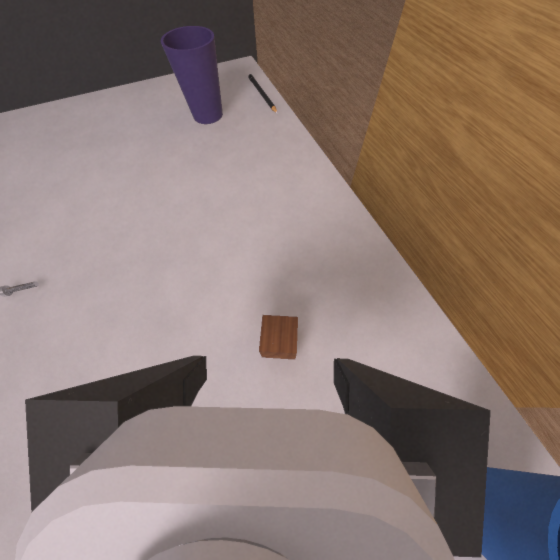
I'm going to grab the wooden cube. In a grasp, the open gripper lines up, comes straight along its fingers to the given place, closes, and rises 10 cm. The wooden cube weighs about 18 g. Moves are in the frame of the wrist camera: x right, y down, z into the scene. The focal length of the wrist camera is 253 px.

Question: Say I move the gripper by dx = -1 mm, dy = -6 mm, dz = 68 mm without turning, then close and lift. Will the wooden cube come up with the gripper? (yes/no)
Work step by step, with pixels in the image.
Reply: Open fingertips: (227, 335) and (316, 337)
Their height above the table: 15 mm
Way in: clear.
The fingers overlap it by 23 mm from their tips.
Width at the pads: 30 mm
Once gripped, the pads press on it head-on.
Weight: about 18 g
Center of mass: (279, 337)
The pads can hold that.
Answer: yes
